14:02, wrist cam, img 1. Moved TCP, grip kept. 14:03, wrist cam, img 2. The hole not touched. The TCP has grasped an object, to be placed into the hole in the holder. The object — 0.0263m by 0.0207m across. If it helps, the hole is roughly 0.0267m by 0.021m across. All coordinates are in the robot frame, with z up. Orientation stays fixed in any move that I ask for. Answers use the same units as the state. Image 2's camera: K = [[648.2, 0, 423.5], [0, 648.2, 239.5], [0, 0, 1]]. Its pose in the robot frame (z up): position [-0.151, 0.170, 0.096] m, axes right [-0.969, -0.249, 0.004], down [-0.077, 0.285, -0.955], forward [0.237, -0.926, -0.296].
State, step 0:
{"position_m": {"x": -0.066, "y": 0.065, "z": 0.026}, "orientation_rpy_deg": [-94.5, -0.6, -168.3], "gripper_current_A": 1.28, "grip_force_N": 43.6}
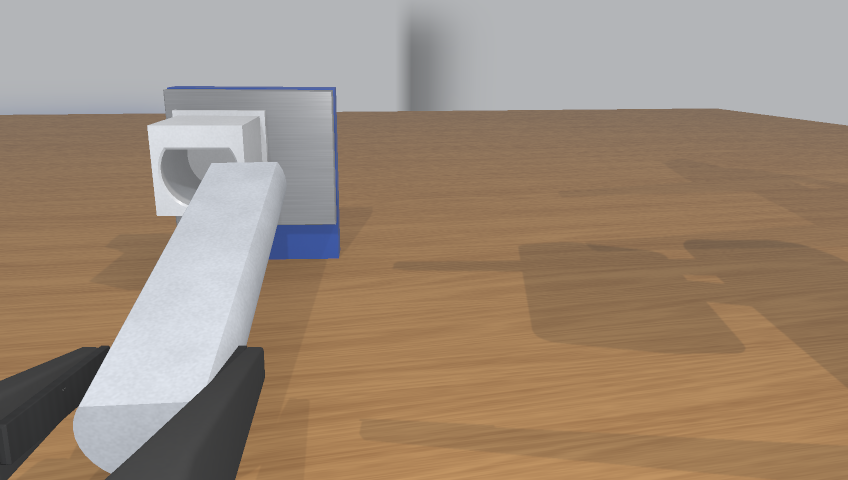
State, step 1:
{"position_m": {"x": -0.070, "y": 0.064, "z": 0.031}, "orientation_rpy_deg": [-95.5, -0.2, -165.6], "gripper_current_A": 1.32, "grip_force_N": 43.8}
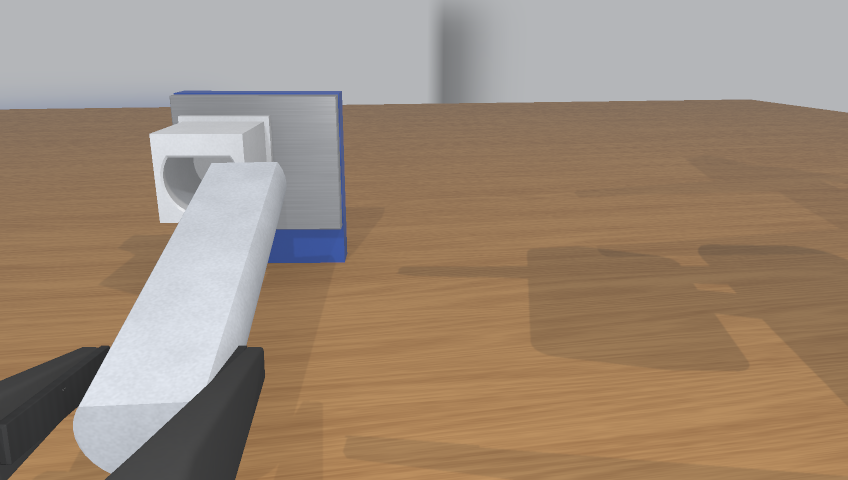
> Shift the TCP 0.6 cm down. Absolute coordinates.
{"x": -0.070, "y": 0.064, "z": 0.025}
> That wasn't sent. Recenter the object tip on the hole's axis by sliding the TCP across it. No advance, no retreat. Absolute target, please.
{"x": -0.052, "y": 0.069, "z": 0.030}
